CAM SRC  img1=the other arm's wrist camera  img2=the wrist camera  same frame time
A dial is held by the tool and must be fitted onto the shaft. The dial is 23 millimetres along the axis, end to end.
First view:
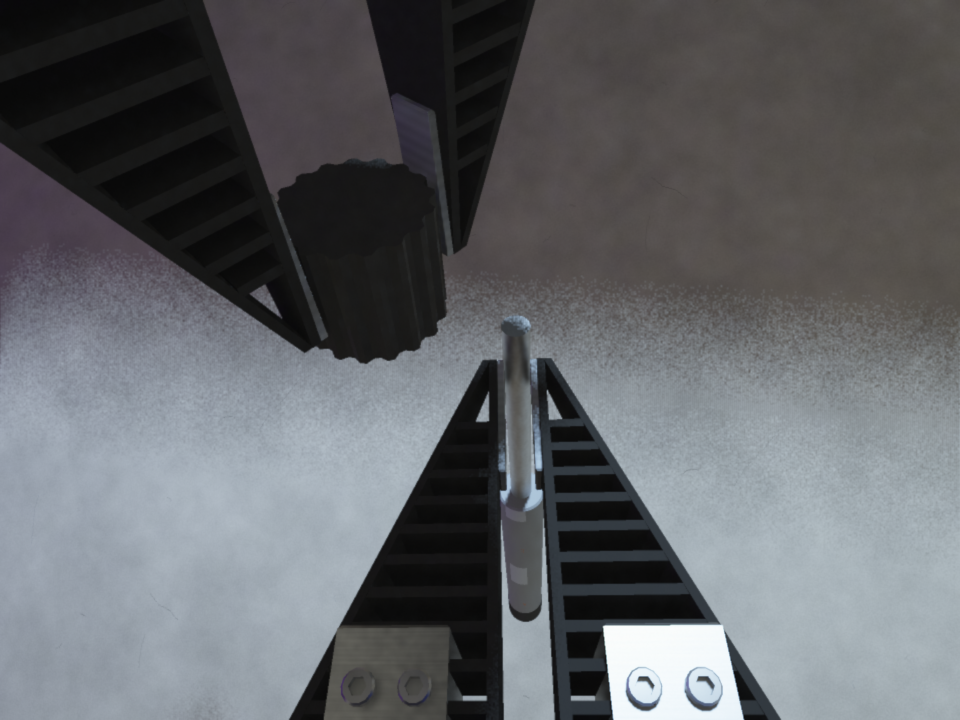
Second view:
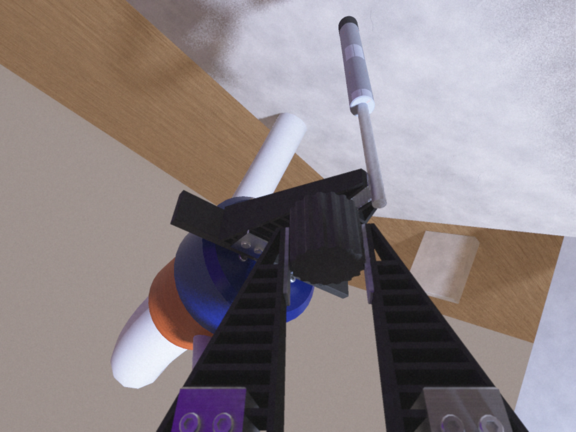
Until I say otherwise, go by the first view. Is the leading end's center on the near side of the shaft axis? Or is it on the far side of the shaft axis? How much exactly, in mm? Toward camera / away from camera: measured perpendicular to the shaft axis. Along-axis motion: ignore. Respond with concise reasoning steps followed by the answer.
The first view: leading end at (376, 309), shaft at (515, 325)
The second view: leading end at (323, 214), shaft at (379, 203)
Let g be the gap along the axis, d the offset away from the first view's camera, and s the offset to the right in the first view
s ≈ -25.9 mm
In the first view it looks 4.0 mm out along the axis: 0.69 g + 0.72 d + 0.11 s = 4.0
In the second view it looks 0.4 mm out along the axis: 0.76 g - 0.44 d + 0.48 s = 0.4
Solving: g = 14.4 mm, d = -4.3 mm
Answer: 4.3 mm to the near side
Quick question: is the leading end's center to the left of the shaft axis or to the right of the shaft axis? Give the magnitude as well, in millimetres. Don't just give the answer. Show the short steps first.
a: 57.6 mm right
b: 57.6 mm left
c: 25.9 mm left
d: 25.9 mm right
Leading end at (376, 309), shaft at (515, 325)
Gap along the axis ≈ 14.3 mm
Pushed straight on, it lands at (390, 360)
Its miss has a component of 128.4 px left
Scale that way ≈ 4.96 px/mm
Offset = 128.4 / 4.96 = 25.9 mm
Answer: c
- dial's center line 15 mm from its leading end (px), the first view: (361, 243)
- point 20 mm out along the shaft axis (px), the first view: (512, 249)
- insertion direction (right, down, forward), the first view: [0.07, 0.64, 0.76]
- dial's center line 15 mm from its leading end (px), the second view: (326, 248)
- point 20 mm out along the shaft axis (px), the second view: (386, 243)
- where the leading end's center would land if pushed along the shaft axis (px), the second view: (322, 187)
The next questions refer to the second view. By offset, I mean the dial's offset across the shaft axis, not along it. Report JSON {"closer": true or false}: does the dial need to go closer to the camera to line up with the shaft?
{"closer": false}
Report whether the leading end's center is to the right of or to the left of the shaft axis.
left
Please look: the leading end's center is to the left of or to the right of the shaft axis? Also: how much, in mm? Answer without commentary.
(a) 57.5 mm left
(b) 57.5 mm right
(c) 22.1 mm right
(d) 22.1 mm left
d
